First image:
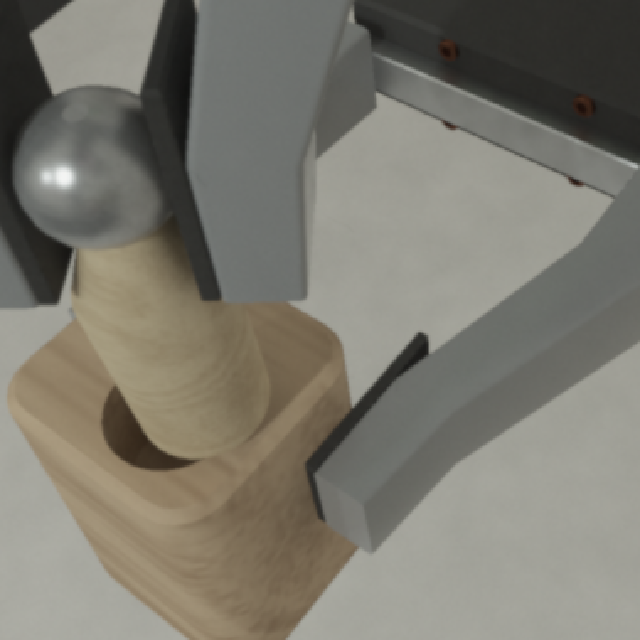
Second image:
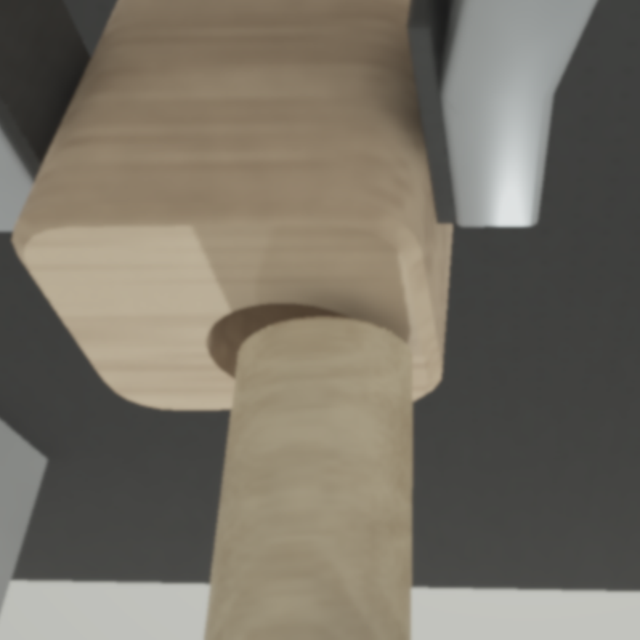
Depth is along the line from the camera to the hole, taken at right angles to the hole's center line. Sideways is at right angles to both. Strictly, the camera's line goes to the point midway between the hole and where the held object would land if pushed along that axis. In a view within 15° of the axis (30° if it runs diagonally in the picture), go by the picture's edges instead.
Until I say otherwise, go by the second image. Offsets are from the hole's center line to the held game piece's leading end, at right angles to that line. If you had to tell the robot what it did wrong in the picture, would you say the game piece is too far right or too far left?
I'd say it's too far right.

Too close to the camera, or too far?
Too close.

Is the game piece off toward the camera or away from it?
toward

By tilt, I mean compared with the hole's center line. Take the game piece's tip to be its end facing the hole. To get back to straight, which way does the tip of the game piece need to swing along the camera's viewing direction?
Away from the camera

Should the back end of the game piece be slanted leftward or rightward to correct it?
It should be slanted leftward.

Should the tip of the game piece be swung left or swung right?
It should be swung right.
